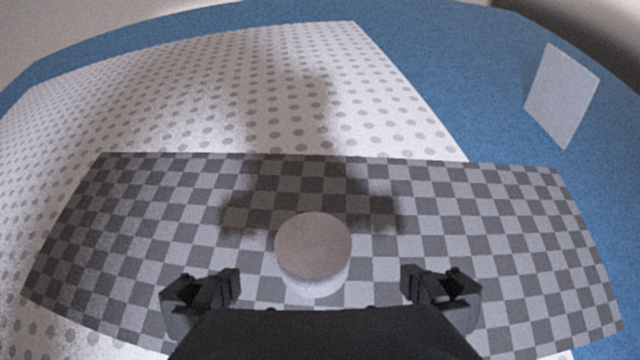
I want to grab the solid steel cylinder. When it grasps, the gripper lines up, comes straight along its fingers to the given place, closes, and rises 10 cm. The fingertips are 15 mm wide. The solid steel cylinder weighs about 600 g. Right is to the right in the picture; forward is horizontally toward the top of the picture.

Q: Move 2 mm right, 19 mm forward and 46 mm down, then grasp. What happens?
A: It slips out as the fingers close.

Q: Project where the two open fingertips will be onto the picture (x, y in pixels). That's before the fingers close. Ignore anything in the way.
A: (262, 284) and (385, 281)

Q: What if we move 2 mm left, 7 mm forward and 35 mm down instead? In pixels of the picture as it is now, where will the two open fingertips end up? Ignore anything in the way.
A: (251, 292) and (383, 290)

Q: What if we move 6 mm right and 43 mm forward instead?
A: (260, 218) and (399, 215)

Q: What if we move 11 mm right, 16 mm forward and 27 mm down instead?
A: (269, 276) and (403, 272)

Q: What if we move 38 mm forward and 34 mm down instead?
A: (259, 253) and (382, 250)

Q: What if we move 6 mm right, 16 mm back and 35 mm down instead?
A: (260, 326) and (399, 321)

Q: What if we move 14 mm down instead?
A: (246, 290) and (394, 287)

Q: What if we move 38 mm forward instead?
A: (249, 224) and (390, 221)
